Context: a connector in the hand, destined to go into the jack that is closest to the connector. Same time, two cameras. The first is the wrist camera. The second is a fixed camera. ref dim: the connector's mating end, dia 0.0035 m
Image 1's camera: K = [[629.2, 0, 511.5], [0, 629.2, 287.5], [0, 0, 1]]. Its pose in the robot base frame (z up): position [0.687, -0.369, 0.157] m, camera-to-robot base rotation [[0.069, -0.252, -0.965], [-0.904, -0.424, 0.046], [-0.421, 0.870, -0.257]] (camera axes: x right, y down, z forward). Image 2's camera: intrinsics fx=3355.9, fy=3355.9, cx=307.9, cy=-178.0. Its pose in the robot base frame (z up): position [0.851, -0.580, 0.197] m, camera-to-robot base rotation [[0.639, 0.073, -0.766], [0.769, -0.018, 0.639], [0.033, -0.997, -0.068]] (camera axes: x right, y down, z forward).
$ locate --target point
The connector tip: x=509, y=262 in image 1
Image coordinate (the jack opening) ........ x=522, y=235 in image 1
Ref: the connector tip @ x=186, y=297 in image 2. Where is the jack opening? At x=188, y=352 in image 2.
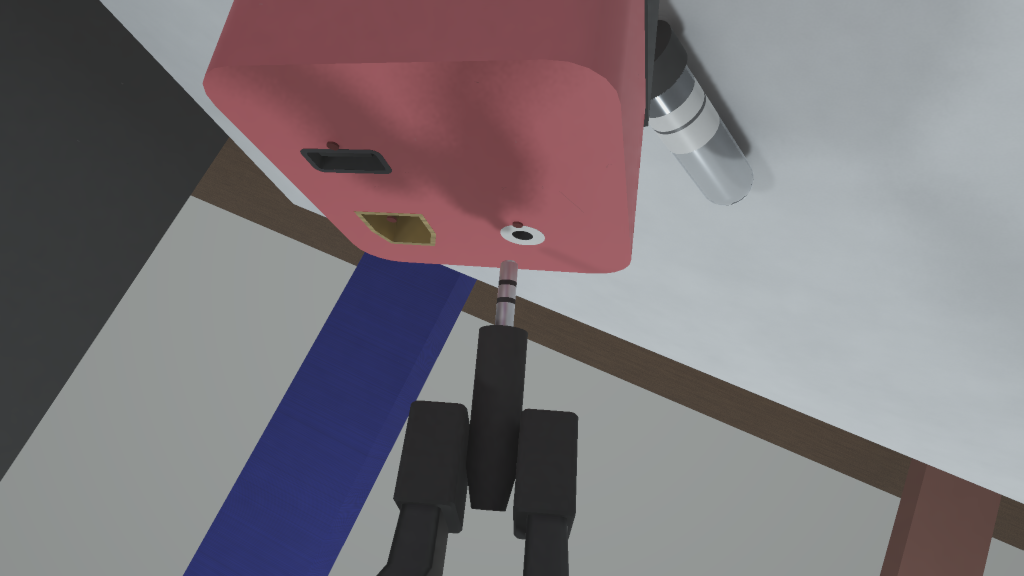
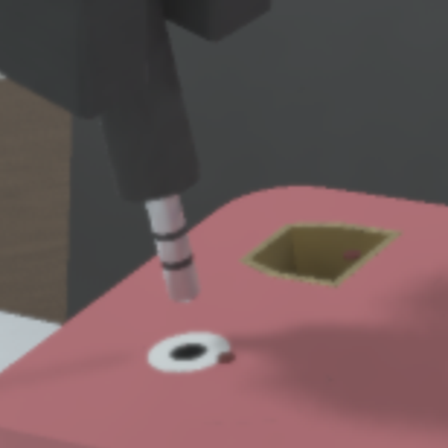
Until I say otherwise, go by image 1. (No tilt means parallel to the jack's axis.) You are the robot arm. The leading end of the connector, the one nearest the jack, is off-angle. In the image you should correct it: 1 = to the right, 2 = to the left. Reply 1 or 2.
1
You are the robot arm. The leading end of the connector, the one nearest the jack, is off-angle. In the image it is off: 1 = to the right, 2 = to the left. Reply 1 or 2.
2
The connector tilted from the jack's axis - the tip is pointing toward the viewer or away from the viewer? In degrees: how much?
Toward, 2°
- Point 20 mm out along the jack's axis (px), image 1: x=507, y=332
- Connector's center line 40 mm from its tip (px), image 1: x=491, y=475
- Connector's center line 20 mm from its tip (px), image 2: x=146, y=131
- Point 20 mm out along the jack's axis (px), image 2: x=162, y=182
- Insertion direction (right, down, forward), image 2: [0.13, 0.94, 0.31]
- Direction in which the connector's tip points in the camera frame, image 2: [0.20, 0.92, 0.33]
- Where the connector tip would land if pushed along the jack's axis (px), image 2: x=193, y=343
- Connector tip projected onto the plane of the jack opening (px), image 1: x=513, y=236
